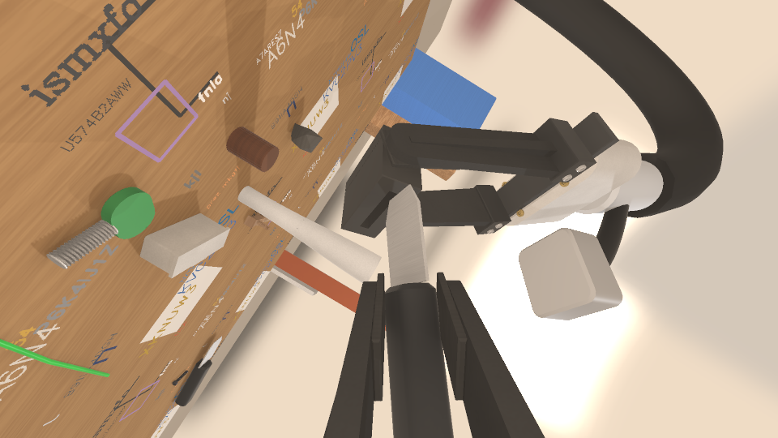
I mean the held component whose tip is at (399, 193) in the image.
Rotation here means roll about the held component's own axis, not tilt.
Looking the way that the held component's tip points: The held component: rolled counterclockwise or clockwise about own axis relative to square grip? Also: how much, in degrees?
clockwise, 27 degrees
